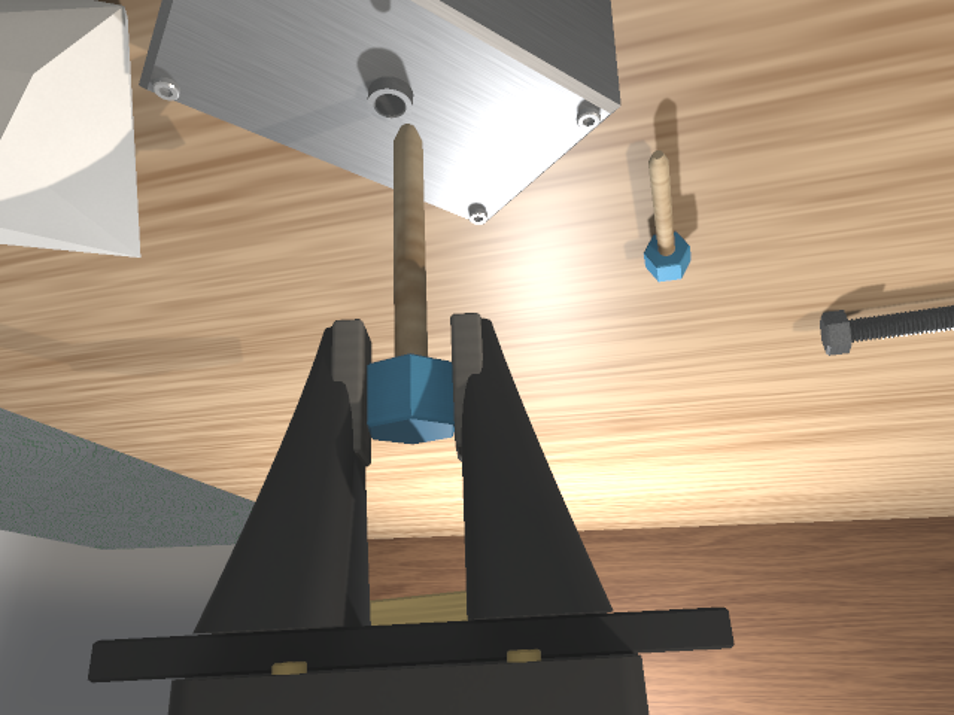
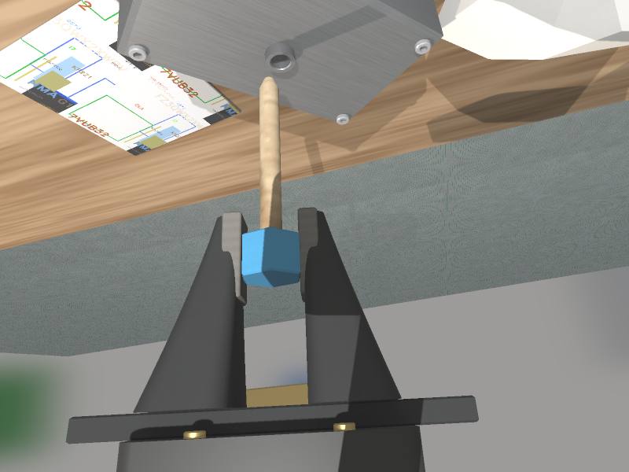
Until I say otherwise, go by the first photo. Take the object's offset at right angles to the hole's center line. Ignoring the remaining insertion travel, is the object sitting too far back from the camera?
No.
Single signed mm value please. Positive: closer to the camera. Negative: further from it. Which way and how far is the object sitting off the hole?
0.9
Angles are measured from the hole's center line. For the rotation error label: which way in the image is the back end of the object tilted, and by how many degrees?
Right, 4°
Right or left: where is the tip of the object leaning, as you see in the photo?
left
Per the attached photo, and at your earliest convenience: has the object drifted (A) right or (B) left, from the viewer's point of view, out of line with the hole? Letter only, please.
A
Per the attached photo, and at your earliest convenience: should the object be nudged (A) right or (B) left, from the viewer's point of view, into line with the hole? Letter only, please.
B
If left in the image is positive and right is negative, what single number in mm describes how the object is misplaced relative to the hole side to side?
-4.4 mm
